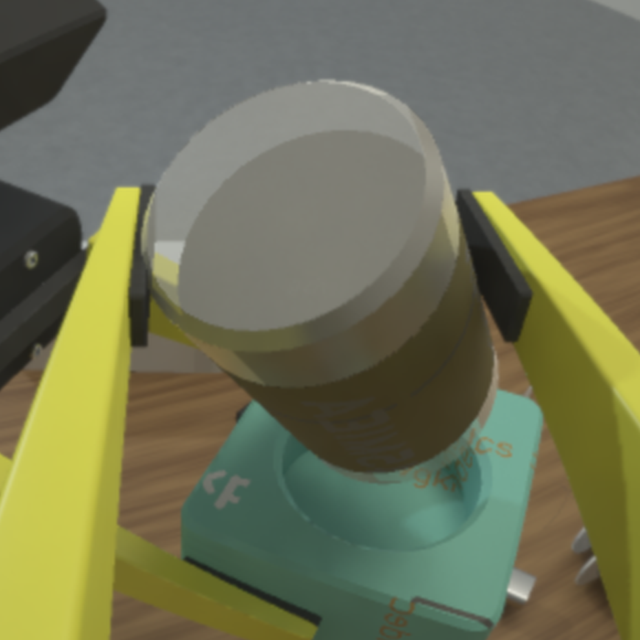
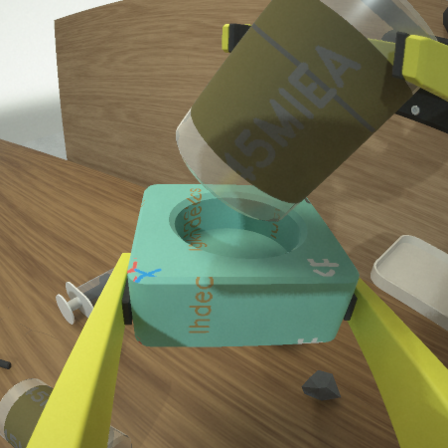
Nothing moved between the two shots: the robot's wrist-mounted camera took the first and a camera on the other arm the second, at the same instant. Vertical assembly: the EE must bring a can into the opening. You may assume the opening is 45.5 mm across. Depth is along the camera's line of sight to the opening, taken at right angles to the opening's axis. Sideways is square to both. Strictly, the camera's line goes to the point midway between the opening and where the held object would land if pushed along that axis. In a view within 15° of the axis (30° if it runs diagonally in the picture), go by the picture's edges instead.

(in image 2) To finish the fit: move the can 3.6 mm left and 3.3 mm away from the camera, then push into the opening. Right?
No. That move goes the wrong way. Tilt the can's top 32.9° left and 9.6° away from the camera, pivoting on its bottom. Move the can 3.6 mm right and 3.3 mm away from the camera. Then push it straight in.
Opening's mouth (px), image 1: x=385, y=460
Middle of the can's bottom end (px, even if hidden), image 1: x=394, y=383
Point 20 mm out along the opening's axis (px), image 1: x=401, y=396
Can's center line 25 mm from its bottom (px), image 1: x=364, y=334
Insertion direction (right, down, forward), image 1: [-0.01, 0.86, 0.51]
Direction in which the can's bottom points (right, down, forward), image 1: [0.43, 0.54, 0.73]
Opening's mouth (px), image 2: x=238, y=219
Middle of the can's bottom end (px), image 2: x=232, y=170
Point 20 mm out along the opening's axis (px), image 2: x=243, y=165
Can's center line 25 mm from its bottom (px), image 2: x=282, y=113
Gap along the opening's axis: 18.9 mm
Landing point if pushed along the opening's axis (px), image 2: x=228, y=222
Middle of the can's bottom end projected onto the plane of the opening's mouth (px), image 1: x=379, y=444
